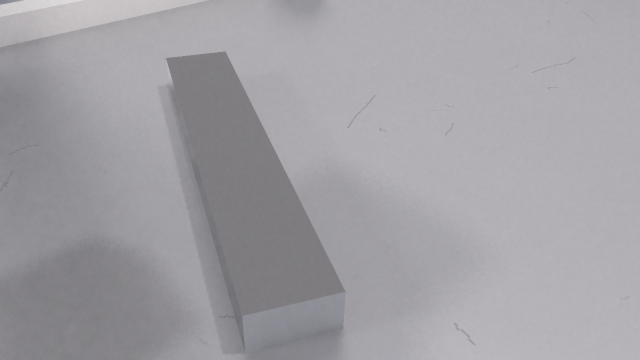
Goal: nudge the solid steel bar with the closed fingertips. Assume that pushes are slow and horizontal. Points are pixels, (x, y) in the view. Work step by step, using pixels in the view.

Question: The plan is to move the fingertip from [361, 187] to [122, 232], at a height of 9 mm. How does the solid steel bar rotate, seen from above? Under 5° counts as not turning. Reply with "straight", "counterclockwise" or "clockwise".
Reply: Center of mass: [232, 160]
Looking along the push, its line passes 34 mm left of the center of mass.
Pushing on the left turns it clockwise.
Answer: clockwise
